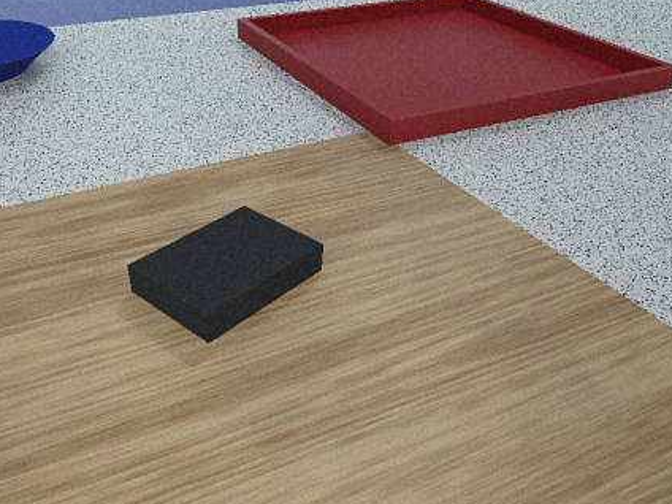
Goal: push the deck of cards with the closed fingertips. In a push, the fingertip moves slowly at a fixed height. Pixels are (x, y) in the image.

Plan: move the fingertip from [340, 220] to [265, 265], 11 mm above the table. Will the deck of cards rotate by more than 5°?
Yes

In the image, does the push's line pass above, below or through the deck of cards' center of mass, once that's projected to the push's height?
Below it

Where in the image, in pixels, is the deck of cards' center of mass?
[228, 267]

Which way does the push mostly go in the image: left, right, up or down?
left
